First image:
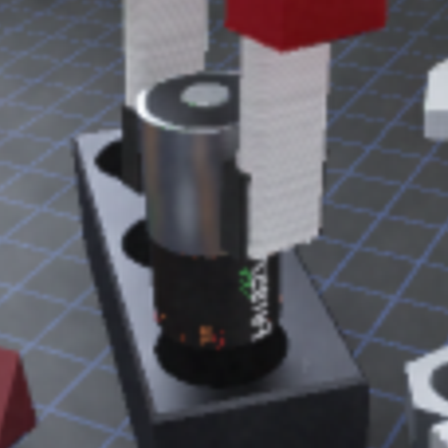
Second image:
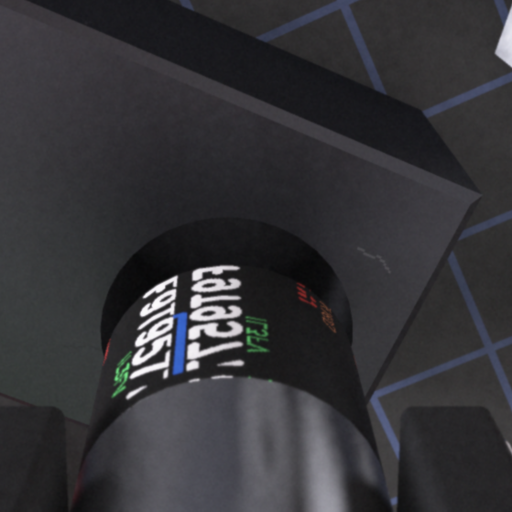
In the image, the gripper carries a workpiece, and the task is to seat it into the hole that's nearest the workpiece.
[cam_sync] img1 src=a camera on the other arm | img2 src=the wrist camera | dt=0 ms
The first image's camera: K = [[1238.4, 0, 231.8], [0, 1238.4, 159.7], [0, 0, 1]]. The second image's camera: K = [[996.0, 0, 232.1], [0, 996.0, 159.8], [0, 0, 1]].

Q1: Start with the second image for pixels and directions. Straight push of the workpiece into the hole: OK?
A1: Yes. It's lined up and straight, so guide it straight in.
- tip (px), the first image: (218, 311)
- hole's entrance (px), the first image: (221, 345)
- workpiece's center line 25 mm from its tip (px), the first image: (213, 228)
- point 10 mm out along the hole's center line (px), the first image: (219, 314)
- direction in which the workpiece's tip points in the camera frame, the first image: [0.04, 0.88, 0.47]
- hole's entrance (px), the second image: (226, 335)
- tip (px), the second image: (229, 379)
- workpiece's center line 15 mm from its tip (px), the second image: (230, 446)
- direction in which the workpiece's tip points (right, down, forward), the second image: [-0.01, -0.31, 0.95]
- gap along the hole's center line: 11.3 mm
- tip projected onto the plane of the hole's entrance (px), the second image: (228, 338)
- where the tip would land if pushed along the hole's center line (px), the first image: (220, 346)
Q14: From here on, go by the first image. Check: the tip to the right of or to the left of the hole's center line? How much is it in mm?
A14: 0.2 mm left
